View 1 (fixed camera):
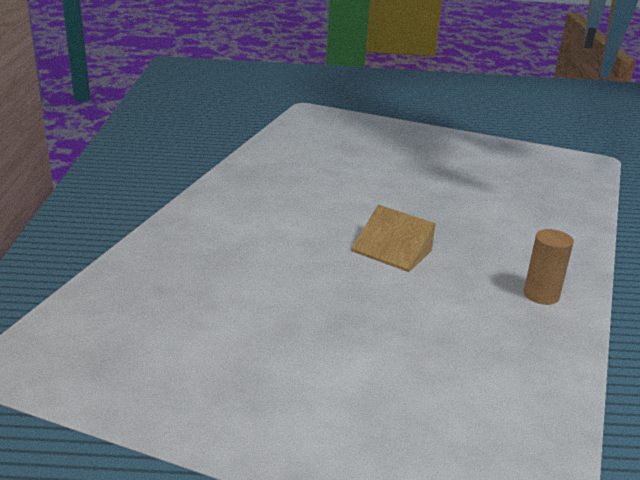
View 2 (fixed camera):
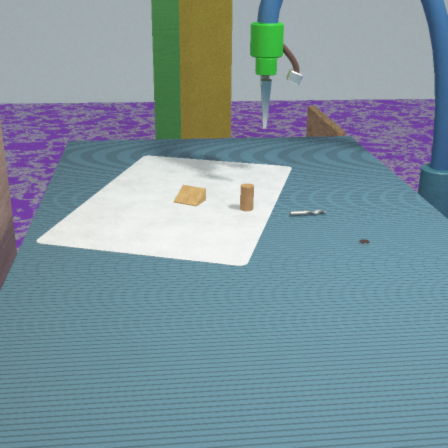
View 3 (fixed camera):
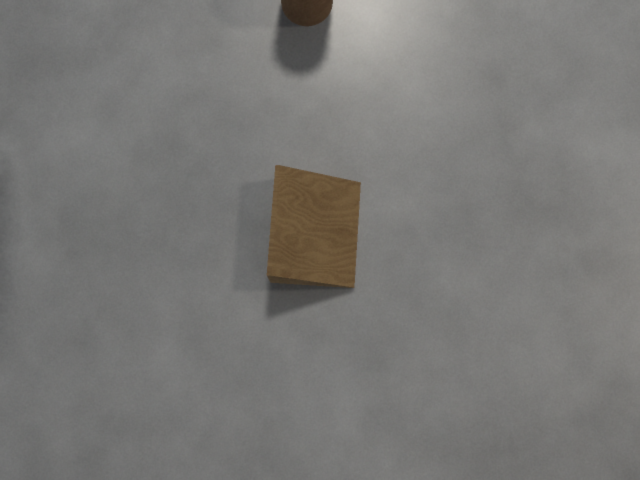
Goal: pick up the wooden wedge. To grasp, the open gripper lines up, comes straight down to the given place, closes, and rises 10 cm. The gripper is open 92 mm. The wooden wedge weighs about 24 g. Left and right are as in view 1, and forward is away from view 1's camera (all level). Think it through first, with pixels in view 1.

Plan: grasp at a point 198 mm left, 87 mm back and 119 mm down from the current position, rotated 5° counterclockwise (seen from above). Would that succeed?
Open fingertips: (372, 238) and (373, 190)
Their height above the table: 24 mm
Way in: clear.
The fingers overlap it by 3 mm from their tips.
They meet a corner or a slope.
That's too steep for friction to hold.
Answer: No.
